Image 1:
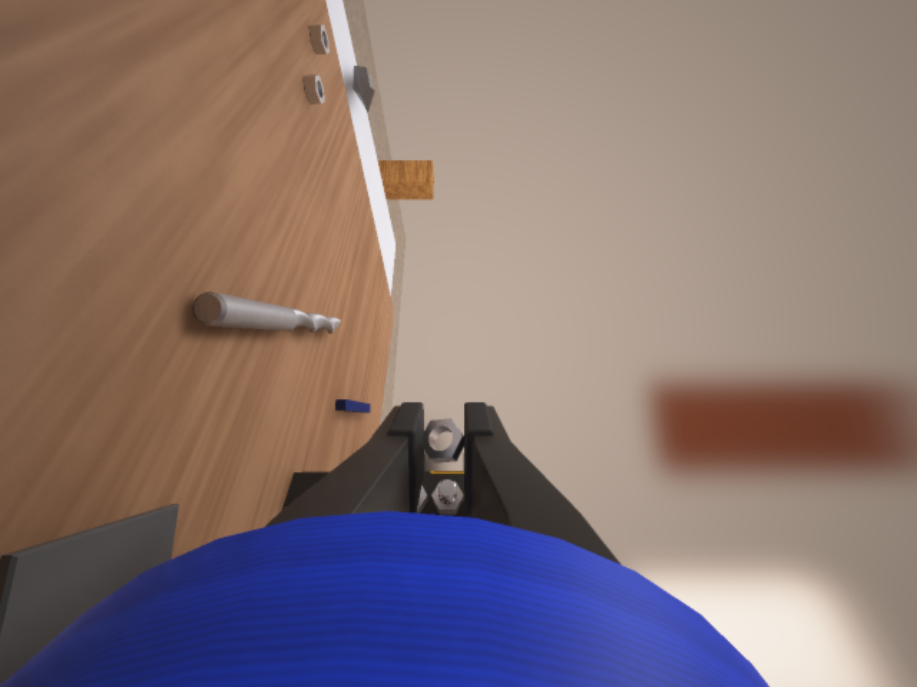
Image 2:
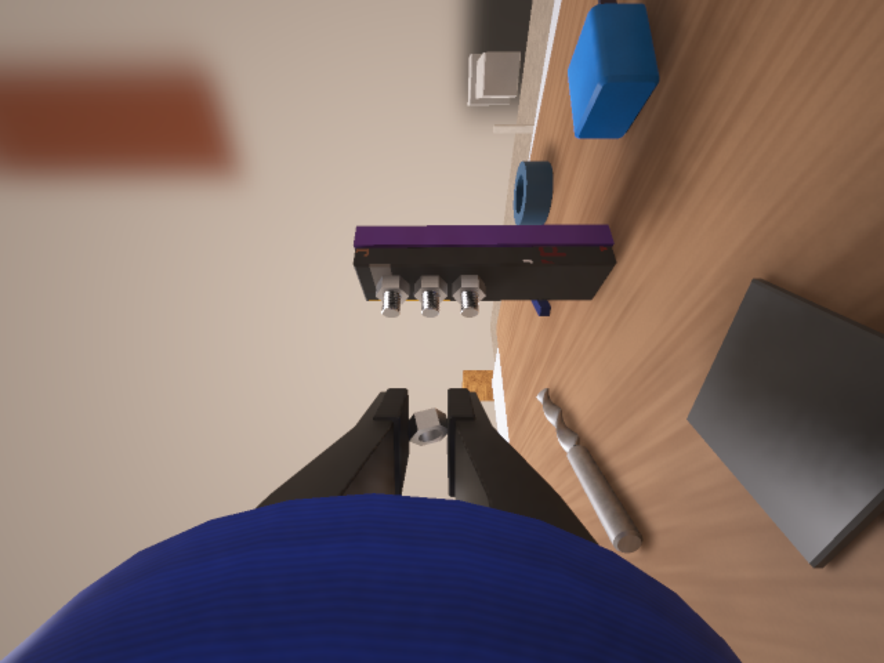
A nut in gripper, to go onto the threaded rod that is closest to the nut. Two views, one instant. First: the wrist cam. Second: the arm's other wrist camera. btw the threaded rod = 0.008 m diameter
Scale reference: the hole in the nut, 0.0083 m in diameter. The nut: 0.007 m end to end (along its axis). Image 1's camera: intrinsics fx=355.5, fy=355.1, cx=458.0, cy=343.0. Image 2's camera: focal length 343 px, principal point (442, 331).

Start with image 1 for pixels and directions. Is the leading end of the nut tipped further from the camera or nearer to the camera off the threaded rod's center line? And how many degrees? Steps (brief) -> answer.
Leading end at (446, 443)
10 mm back along its center line: (437, 435)
If it were straight, that would be at (445, 428)
The difference has a component of 5.3 px nearer to the camera
At about 2.77 px/mm, that's 5.3 / 2.77 = 1.9 mm
Its back end leans asin(1.9 / 10) = 11° that way, so its leading end points further from the camera
Answer: 11 degrees further
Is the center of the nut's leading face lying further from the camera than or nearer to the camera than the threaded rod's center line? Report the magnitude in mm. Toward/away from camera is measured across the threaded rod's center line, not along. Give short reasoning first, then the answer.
Image 1: leading end at (446, 443), threaded rod at (447, 487)
Image 2: leading end at (425, 418), threaded rod at (430, 313)
Let g be the gap along the axis, d the offset away from image 1's camera, and s the offset to the right in image 1
s ≈ 0.7 mm
In image 1 it looks 14.2 mm out along the axis: 0.36 g + 0.93 d - 0.01 s = 14.2
In image 2 it looks 37.5 mm out along the axis: 0.85 g + 0.52 d + 0.06 s = 37.5
Solving: g = 45.5 mm, d = -2.3 mm
Answer: 2.3 mm nearer
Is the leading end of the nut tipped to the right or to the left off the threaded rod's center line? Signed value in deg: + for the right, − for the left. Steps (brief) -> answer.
Leading end at (446, 443)
10 mm back along its center line: (437, 435)
If it were straight, that would be at (445, 428)
The difference has a component of 8.4 px to the left
At about 3.09 px/mm, that's 8.4 / 3.09 = 2.7 mm
Its back end leans asin(2.7 / 10) = 16° that way, so its leading end points to the right
Answer: 16
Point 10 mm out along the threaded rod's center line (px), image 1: (446, 478)
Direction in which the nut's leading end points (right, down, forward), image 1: [0.26, 0.49, 0.83]
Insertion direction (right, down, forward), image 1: [0.00, 0.68, 0.73]
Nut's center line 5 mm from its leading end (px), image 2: (428, 431)
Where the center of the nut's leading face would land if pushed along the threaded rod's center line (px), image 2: (428, 310)
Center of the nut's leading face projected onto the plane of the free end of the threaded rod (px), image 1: (449, 492)
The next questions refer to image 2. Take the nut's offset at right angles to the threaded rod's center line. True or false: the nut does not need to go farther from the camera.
False
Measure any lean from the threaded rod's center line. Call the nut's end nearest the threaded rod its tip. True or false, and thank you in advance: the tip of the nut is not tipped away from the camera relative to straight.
False
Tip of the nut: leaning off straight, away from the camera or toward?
Away
